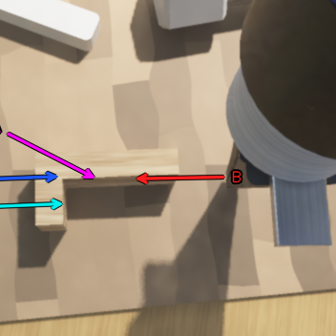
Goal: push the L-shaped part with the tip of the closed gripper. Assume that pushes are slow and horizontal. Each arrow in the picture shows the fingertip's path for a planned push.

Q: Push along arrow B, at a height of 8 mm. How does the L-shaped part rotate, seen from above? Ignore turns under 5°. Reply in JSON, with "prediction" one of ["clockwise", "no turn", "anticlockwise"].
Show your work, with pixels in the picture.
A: The push goes from (223, 177) to (138, 178).
In the picture, it goes mostly left.
The center of mass is at (94, 177).
The push's line passes through the center of mass.
Pushing left, through the center of mass, slides it with almost no turn.
Answer: {"prediction": "no turn"}
